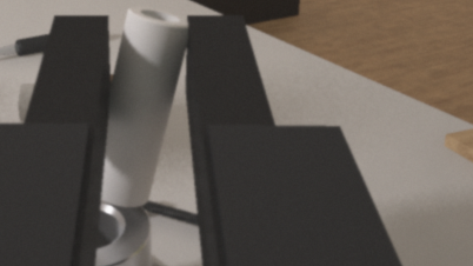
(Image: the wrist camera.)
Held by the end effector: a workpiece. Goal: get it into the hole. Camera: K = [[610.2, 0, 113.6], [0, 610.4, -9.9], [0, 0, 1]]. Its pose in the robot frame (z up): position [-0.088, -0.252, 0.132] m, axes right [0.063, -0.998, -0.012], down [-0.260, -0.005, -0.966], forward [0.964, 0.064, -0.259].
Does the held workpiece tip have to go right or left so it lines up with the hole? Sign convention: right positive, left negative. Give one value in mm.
-8.4
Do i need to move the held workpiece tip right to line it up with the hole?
No
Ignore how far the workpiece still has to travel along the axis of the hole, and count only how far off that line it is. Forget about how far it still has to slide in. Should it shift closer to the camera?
Yes
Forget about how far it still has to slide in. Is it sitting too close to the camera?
No
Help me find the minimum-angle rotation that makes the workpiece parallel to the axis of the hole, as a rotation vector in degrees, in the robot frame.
[-13, -6, 0]
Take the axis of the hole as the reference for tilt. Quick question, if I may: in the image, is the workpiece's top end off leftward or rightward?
It is off 13° rightward.
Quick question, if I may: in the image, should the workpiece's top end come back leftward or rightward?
It should come back 13° leftward.
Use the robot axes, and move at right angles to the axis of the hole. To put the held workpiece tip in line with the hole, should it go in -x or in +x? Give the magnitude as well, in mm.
9.0 mm -x
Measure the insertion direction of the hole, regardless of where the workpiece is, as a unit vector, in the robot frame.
[0.00, 0.00, -1.00]
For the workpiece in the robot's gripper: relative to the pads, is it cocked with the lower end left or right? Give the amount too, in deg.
13° left
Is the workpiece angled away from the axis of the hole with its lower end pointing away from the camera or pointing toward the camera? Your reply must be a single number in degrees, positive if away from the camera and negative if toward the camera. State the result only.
-5
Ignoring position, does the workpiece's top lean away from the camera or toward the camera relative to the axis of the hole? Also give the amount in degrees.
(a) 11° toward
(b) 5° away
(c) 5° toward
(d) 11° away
b
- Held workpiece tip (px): (118, 189)
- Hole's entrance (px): (87, 224)
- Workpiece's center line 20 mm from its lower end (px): (135, 120)
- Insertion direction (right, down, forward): [0.01, 0.97, 0.26]
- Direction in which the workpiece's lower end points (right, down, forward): [-0.21, 0.96, 0.17]
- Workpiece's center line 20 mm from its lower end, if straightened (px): (118, 121)
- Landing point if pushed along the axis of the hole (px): (119, 204)
